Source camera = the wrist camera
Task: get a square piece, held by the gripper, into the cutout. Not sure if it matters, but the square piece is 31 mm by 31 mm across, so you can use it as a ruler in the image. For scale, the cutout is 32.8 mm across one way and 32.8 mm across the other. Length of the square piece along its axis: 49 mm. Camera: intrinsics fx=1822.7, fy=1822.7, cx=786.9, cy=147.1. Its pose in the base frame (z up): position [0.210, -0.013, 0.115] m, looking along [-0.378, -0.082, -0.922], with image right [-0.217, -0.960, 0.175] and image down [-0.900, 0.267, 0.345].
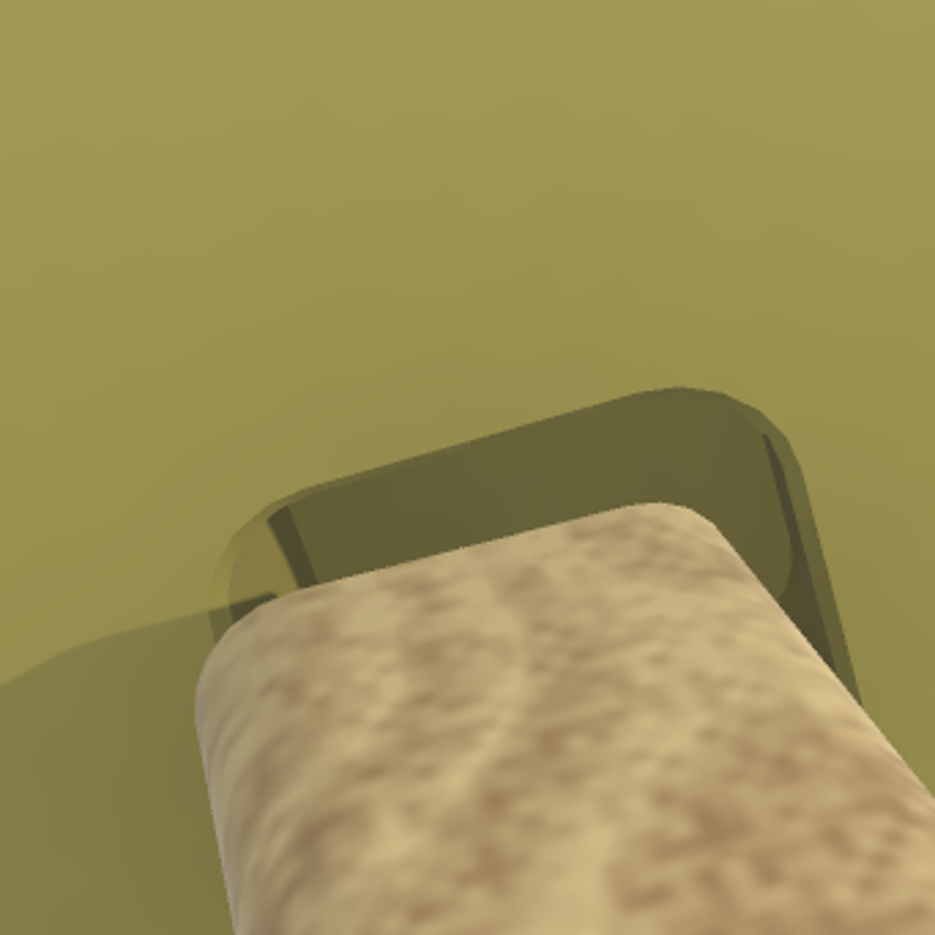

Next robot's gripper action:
Swing the square piece's tail end 13 degrees to the left and 4 degrees further from the camera, pivoting on its leading end. Turn it 10 degrees anticlockwise, as seen from its tail end. Move the square piece 0.37 cm to the right and 0.32 cm nearer to the camera. Then guide it straight in.
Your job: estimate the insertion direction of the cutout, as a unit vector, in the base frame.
[0.00, 0.00, -1.00]
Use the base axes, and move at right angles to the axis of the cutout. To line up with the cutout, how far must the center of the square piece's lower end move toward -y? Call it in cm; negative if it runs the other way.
0.43
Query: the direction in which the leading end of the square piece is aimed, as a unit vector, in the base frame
[-0.01, 0.23, -0.97]
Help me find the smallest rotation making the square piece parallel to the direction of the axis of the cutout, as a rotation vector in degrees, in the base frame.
[-14, -1, 0]
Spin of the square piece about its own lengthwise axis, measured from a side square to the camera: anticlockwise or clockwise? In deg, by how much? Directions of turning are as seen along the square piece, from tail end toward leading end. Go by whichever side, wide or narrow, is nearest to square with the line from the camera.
Clockwise, 14 degrees
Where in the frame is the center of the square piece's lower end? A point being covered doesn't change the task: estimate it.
(497, 783)
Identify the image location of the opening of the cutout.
(555, 684)
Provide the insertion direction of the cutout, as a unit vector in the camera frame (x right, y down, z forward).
[-0.17, -0.35, 0.92]
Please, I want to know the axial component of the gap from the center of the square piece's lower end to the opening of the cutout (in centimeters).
0.42 cm
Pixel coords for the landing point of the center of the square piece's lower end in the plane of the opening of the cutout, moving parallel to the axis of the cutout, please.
(495, 736)
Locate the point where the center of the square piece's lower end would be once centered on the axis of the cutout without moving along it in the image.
(560, 730)
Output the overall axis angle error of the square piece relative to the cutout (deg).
14 degrees
